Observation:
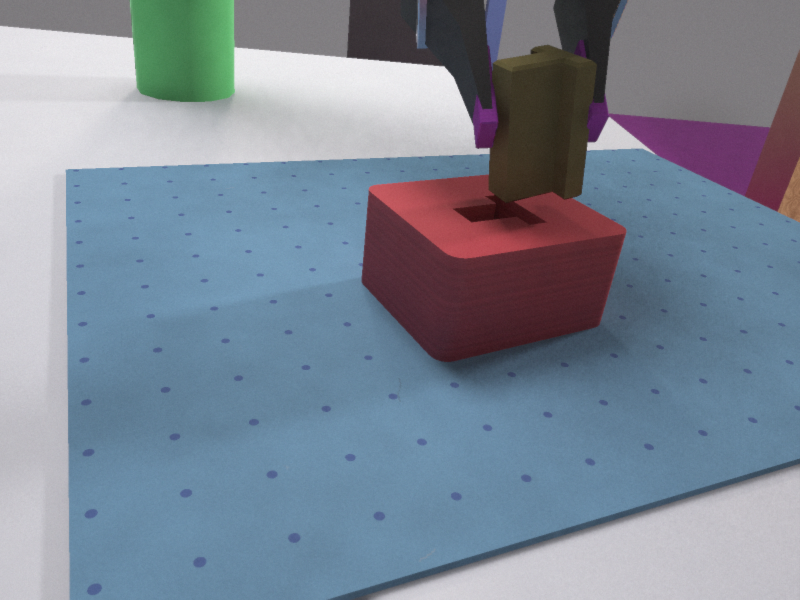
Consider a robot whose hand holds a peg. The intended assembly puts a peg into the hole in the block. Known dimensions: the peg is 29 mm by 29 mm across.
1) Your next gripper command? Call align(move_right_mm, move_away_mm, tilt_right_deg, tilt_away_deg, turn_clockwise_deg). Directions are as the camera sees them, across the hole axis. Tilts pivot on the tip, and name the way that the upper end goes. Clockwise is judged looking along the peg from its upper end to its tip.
align(-11.8, -11.2, 7, 6, -4)
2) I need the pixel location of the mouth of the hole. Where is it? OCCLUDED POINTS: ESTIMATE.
x=493, y=211
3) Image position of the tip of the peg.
x=528, y=190
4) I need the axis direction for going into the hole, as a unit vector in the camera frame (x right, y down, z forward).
[-0.10, 0.86, 0.49]
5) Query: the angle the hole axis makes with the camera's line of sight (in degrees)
69
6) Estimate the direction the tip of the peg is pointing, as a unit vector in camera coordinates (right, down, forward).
[0.04, 0.83, 0.56]
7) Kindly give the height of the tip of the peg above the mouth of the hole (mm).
6.6
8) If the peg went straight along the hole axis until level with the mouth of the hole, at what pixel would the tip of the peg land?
x=525, y=206
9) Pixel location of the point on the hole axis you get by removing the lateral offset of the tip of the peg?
x=496, y=195
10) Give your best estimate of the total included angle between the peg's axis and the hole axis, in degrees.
9
